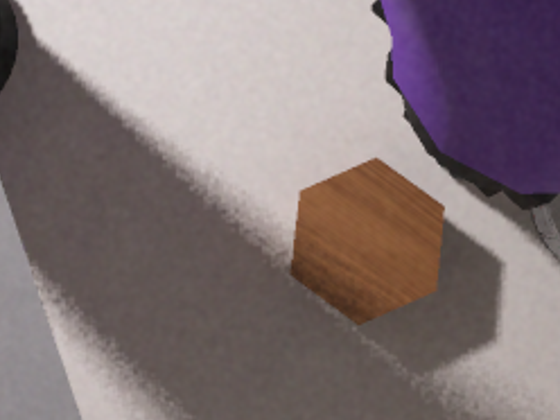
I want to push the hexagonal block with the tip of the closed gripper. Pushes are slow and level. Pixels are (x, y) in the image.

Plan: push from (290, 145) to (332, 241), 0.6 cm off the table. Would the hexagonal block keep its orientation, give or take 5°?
No.
